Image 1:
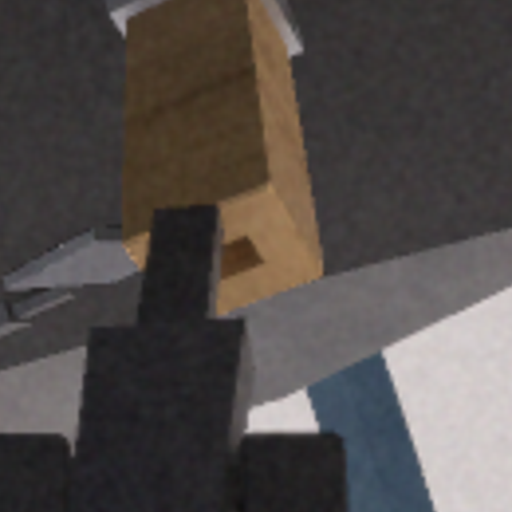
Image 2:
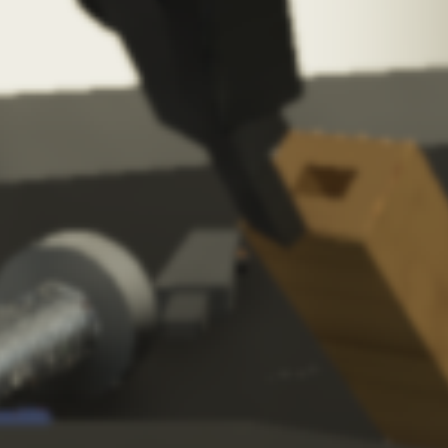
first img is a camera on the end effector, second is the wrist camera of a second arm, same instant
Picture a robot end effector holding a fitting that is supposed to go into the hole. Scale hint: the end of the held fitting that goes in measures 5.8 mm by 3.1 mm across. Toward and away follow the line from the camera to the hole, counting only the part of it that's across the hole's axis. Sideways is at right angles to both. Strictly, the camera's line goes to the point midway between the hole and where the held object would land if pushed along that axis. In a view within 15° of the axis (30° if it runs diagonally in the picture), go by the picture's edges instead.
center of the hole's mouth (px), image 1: [224, 261]
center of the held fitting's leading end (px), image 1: [189, 218]
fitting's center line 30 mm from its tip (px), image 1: [155, 488]
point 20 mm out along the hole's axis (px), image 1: [234, 417]
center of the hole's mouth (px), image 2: [323, 181]
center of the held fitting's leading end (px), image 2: [278, 228]
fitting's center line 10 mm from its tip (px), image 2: [245, 165]
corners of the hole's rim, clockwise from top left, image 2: [305, 163], [359, 169], [343, 200], [288, 193]
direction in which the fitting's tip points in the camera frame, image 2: [0.32, 0.55, 0.77]
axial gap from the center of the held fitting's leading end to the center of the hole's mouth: 2.5 mm
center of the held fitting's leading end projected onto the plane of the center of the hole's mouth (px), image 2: [288, 244]
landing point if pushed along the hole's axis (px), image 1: [188, 201]
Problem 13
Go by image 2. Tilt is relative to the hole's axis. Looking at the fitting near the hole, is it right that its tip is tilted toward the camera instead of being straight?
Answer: No
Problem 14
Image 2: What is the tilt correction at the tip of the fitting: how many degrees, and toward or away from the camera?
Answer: 5° toward the camera
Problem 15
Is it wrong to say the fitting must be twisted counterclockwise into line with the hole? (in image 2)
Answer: No
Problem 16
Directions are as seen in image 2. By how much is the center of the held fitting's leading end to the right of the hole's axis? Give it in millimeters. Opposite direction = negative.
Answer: -6.3
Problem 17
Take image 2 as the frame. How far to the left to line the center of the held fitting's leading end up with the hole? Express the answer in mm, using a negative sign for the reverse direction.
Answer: -6.3
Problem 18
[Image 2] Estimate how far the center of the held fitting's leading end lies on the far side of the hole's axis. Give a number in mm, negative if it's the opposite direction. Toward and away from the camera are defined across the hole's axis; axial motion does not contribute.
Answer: -4.8
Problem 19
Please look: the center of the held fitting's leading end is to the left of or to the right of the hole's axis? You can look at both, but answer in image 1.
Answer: left
